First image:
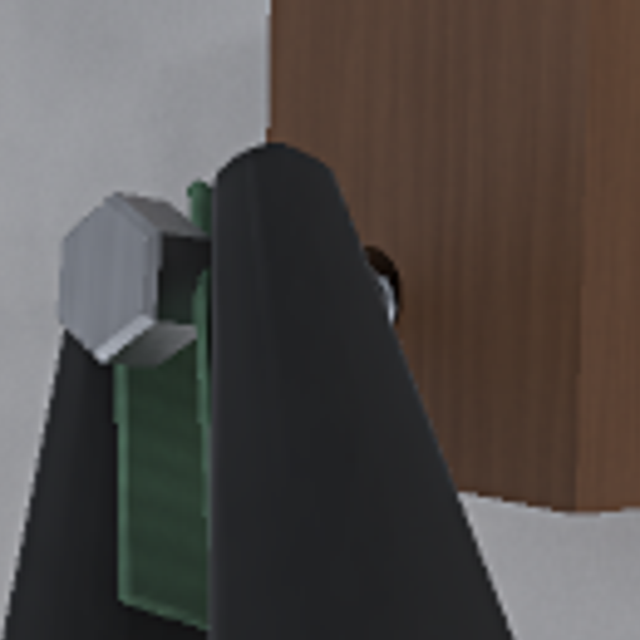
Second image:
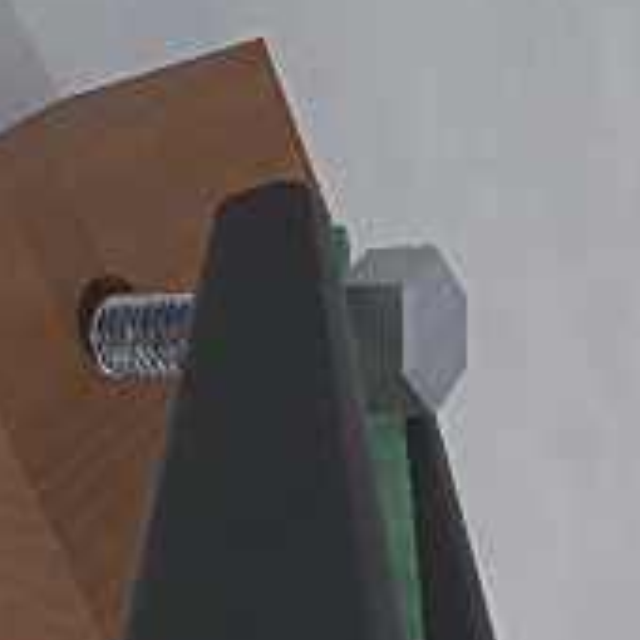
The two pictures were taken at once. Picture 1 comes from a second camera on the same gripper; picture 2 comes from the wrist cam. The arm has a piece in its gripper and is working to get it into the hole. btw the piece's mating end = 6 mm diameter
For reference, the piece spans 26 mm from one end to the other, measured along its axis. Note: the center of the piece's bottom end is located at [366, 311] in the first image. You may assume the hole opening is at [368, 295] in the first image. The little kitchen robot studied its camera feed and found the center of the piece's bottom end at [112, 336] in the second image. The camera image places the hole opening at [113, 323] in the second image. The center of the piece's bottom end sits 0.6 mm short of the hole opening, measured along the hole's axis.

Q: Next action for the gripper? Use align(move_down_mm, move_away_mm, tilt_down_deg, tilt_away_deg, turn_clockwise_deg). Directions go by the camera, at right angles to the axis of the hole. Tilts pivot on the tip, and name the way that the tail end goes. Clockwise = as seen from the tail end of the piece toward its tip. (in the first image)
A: align(-1.2, 0.5, 5, 9, 0)
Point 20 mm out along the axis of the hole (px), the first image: [140, 294]
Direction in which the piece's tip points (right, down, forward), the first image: [0.76, 0.09, 0.64]
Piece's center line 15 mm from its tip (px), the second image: [294, 332]
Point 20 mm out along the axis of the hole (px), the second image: [333, 287]
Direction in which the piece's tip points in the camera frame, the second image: [-0.85, 0.01, 0.52]
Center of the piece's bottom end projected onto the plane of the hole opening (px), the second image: [106, 337]
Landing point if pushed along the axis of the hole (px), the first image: [373, 311]

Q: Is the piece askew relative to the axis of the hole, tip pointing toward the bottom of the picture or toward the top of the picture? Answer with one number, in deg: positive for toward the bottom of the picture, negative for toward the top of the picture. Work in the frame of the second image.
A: -6

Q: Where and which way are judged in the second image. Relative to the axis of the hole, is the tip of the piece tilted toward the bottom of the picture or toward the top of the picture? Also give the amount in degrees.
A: 6° up
